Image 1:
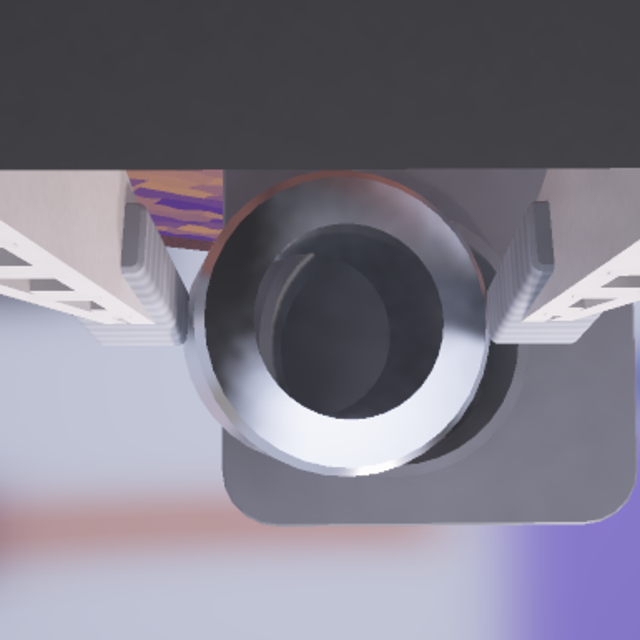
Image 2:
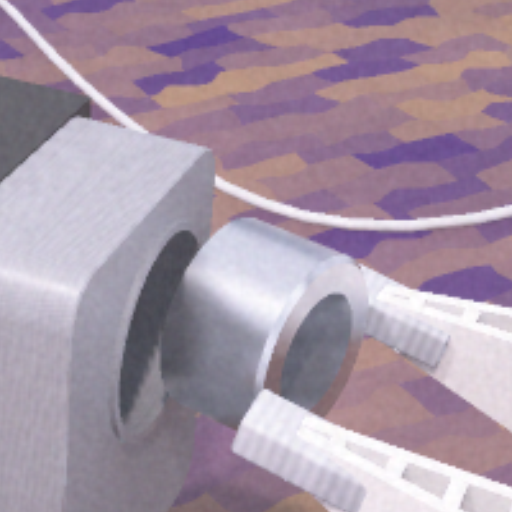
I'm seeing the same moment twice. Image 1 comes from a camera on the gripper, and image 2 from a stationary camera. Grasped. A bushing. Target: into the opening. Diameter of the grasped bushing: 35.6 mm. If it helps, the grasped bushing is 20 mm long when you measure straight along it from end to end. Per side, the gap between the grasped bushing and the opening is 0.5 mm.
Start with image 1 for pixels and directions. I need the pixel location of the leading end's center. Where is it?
(312, 334)
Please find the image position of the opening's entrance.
(394, 340)
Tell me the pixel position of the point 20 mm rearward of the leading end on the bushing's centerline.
(350, 321)
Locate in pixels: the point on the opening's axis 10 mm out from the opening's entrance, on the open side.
(399, 335)
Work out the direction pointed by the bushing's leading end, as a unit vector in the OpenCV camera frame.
[-0.26, 0.04, 0.97]
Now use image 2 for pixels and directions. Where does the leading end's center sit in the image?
(220, 311)
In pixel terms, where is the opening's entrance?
(161, 331)
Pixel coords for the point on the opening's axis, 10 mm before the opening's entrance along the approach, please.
(215, 347)
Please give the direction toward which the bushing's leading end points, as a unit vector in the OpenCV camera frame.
[-0.76, -0.28, 0.58]
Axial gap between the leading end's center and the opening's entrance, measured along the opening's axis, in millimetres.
6 mm
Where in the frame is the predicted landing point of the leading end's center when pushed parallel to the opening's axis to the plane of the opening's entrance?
(187, 301)
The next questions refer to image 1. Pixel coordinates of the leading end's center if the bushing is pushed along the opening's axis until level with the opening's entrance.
(314, 338)
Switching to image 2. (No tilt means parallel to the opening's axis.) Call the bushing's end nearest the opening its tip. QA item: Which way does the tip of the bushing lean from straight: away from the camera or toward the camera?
The tip leans 12° away from the camera.
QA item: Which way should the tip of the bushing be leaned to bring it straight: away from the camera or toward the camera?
The tip should be leaned 12° toward the camera.
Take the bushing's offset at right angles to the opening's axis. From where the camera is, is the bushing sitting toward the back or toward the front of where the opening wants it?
back
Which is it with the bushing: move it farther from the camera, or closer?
Move it closer to the camera, 10 mm.
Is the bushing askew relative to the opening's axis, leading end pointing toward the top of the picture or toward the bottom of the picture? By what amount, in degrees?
up, 8°
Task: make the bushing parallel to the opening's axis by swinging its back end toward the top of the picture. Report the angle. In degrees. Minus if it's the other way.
8
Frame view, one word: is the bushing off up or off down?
up
